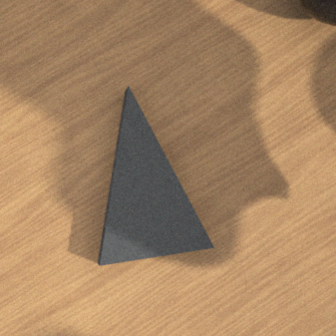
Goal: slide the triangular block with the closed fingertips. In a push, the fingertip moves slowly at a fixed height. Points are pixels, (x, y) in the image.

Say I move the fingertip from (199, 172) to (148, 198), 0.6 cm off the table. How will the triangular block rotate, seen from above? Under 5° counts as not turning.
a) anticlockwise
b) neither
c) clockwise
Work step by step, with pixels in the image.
In the image, it goes mostly left.
The center of mass is at (145, 199).
The push's line passes through the center of mass.
Pushing left, through the center of mass, slides it with almost no turn.
Answer: b
